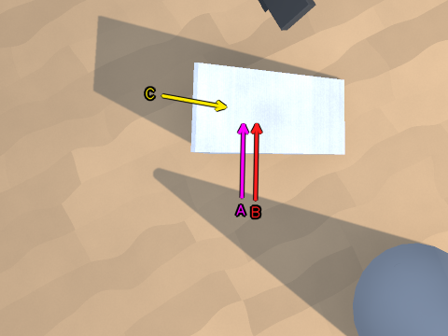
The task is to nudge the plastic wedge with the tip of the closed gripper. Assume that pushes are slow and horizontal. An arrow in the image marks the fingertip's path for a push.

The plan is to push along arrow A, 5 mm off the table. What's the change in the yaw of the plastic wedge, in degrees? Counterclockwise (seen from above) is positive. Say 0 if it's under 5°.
-27
